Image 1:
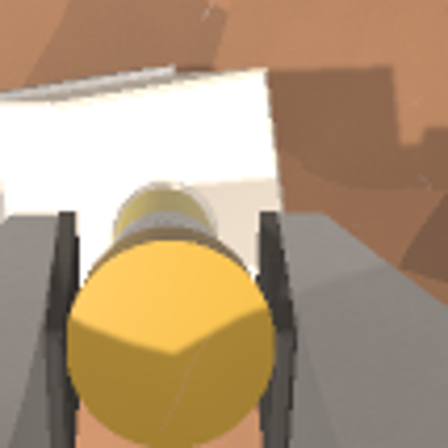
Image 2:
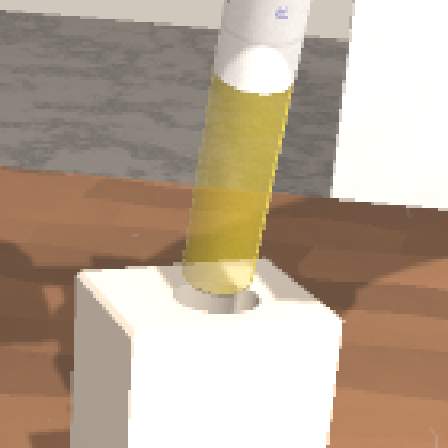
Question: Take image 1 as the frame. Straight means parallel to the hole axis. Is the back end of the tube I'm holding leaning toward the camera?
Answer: Yes.
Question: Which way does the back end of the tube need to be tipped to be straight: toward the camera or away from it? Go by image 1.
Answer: The back end needs to be tipped away from the camera.
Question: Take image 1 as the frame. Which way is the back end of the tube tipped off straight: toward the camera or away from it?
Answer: The back end is tipped toward the camera.
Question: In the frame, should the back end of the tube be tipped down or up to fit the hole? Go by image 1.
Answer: up
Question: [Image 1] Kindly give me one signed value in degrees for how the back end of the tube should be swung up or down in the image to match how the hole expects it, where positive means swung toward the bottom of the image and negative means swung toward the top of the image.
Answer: -5°
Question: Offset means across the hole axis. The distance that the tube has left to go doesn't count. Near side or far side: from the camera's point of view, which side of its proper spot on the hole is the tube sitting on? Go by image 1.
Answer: Near side
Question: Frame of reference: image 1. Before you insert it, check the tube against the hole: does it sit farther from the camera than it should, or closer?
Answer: Closer
